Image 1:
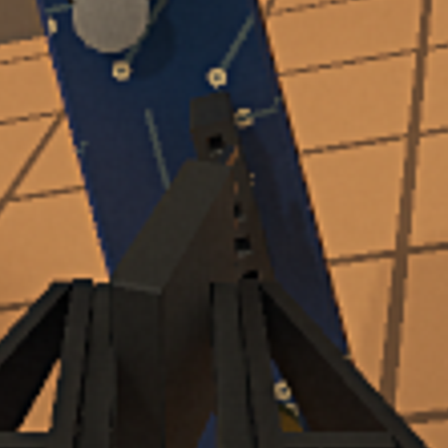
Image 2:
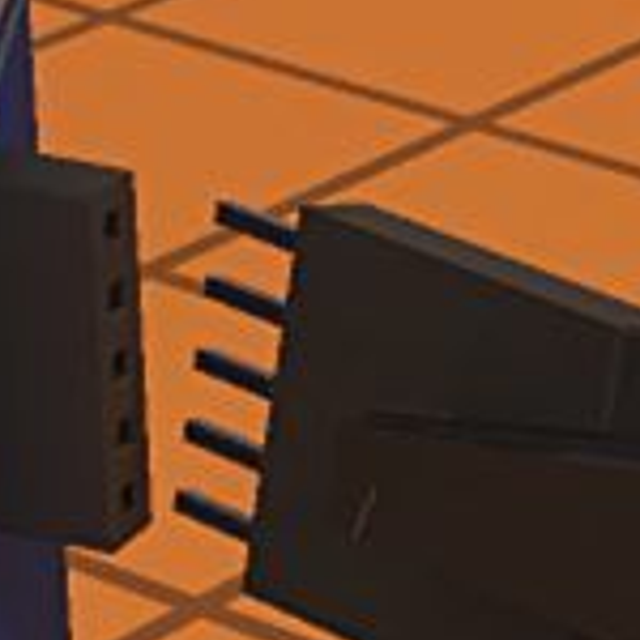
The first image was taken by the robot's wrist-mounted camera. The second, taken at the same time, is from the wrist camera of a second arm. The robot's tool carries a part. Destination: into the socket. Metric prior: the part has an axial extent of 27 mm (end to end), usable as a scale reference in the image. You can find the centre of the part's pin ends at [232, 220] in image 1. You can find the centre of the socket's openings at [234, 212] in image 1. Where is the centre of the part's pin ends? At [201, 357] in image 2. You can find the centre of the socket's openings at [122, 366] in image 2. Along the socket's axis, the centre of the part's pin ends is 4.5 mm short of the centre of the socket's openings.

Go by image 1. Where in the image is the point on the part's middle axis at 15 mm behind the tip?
[184, 308]
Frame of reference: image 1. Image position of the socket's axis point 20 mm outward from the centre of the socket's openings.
[245, 317]
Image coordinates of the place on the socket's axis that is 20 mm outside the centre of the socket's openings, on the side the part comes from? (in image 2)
[493, 442]
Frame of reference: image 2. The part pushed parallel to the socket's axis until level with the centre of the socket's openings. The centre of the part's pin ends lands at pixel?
[120, 341]
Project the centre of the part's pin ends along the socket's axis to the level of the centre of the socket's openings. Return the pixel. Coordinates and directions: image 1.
[230, 199]
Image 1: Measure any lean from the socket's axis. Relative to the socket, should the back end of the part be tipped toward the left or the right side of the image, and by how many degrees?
Toward the right side, 19 degrees
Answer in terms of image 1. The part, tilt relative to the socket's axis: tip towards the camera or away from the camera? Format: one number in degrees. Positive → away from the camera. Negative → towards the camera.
-3
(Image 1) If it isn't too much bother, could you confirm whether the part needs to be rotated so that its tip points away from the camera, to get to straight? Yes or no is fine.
Yes
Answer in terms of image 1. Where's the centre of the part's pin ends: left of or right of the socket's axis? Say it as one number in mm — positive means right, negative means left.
0
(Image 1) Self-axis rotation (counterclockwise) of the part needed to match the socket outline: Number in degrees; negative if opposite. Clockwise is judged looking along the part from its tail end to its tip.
15
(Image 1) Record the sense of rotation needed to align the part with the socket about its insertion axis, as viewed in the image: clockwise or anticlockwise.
anticlockwise
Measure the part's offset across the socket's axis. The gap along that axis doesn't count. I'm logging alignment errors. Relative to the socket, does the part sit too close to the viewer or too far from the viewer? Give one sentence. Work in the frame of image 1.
It sits too close to the viewer.
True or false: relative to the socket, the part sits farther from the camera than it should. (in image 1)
False
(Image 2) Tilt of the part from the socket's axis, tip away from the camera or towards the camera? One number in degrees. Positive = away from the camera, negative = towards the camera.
18
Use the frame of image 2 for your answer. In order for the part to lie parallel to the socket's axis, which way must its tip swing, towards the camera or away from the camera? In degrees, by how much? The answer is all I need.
18° towards
